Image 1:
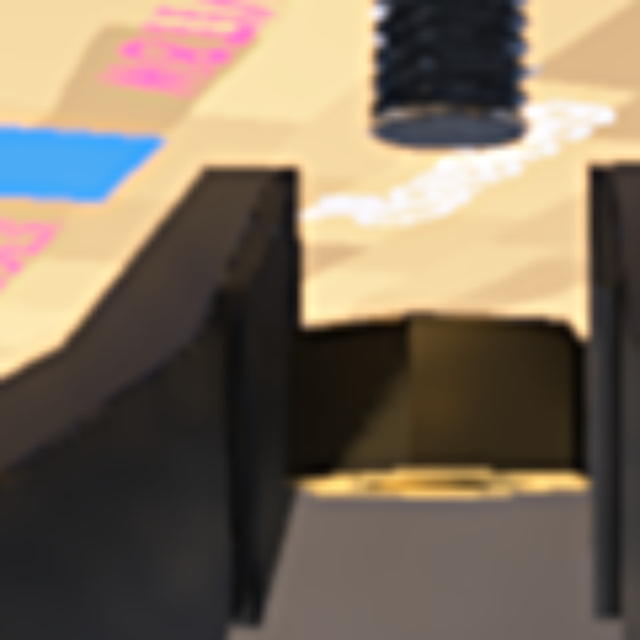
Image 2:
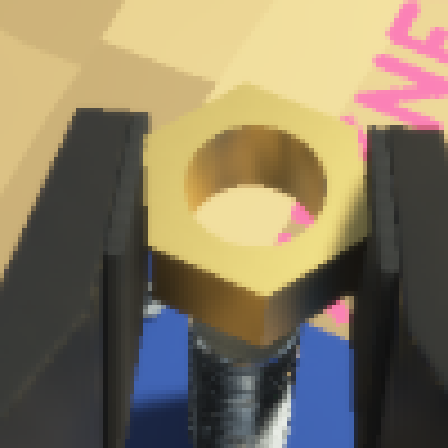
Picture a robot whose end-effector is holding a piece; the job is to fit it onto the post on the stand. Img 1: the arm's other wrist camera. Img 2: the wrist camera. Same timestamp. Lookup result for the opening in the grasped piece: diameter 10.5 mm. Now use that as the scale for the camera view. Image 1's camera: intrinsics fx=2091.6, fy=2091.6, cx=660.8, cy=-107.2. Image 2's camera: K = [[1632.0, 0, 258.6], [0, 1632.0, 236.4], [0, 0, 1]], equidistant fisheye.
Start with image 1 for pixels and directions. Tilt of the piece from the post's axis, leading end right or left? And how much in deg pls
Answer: 0°
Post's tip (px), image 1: [449, 136]
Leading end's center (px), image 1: [443, 332]
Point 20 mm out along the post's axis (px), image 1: [444, 483]
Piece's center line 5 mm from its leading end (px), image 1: [442, 421]
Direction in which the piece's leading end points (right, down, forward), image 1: [-0.02, -0.94, 0.34]
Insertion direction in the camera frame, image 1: [-0.02, -0.94, 0.34]
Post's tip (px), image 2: [245, 313]
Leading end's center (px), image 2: [252, 243]
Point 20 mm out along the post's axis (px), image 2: [253, 186]
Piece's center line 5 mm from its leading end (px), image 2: [254, 209]
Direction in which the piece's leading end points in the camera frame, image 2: [-0.03, 0.50, 0.86]
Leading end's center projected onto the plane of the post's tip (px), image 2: [247, 312]
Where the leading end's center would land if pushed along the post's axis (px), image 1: [446, 136]
